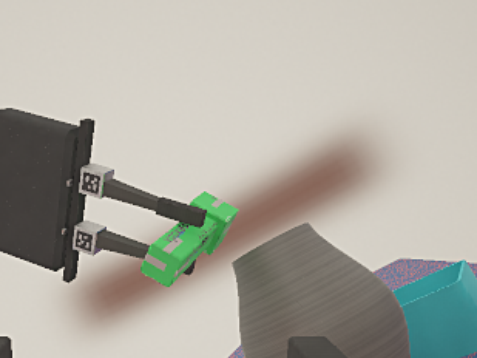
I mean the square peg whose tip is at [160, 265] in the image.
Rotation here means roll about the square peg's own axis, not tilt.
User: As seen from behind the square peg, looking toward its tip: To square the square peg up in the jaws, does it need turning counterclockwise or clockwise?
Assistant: Clockwise
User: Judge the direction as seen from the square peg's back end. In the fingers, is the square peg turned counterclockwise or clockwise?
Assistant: Counterclockwise
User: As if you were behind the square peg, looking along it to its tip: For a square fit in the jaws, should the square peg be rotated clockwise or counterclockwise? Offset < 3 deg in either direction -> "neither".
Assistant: Clockwise
